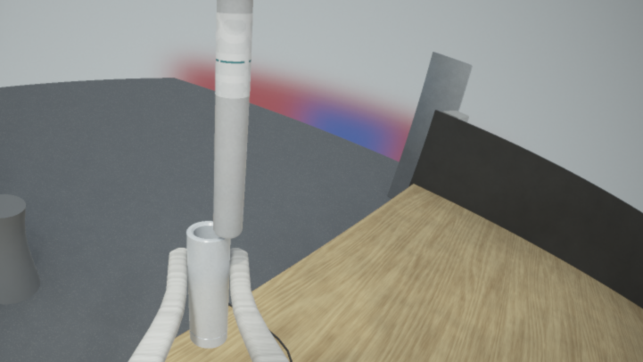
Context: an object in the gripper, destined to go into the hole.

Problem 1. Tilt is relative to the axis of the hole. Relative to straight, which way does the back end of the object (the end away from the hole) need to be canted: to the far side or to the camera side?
Far side
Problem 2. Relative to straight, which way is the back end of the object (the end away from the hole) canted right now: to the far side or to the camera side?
Camera side
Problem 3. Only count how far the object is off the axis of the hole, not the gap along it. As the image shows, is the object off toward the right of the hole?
Yes
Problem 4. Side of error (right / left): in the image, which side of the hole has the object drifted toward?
Right
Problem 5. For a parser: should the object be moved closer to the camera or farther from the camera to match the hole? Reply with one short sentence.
It should be moved farther from the camera.
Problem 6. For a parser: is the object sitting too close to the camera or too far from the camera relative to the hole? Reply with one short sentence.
It is too close to the camera.
